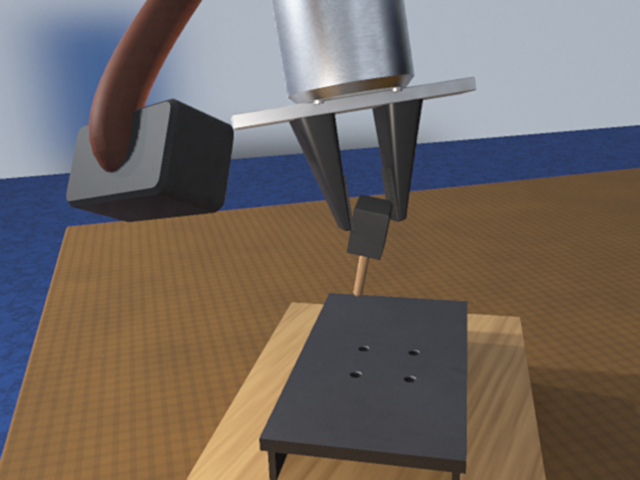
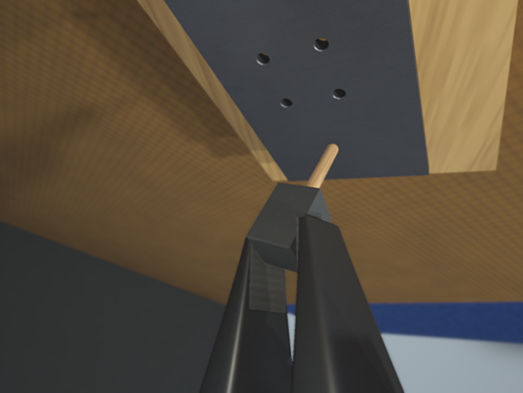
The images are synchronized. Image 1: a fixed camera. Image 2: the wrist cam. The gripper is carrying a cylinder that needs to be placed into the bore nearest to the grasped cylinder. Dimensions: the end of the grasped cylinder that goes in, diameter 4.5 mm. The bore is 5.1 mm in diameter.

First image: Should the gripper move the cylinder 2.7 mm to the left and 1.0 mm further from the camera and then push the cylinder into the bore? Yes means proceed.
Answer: No. That move goes the wrong way. Swing the cylinder's tail end 9° to the left and 11° further from the camera, pivoting on its leading end. Shift the cylinder 2.7 mm to the right and 1.0 mm further from the camera. Then slide it straight in.
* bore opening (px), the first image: (363, 348)
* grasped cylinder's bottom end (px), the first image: (357, 295)
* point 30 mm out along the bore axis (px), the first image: (363, 293)
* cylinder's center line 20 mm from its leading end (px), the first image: (364, 260)
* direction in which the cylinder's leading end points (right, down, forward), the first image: [-0.12, 0.85, 0.51]
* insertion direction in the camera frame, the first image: [0.03, 0.94, 0.33]
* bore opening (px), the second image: (339, 94)
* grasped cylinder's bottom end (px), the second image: (334, 145)
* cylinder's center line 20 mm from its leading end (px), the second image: (313, 184)
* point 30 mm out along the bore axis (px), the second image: (328, 150)
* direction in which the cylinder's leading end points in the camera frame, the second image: [0.46, -0.74, 0.48]
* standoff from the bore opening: 29.0 mm
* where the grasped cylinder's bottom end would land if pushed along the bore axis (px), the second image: (344, 90)
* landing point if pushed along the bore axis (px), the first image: (358, 349)
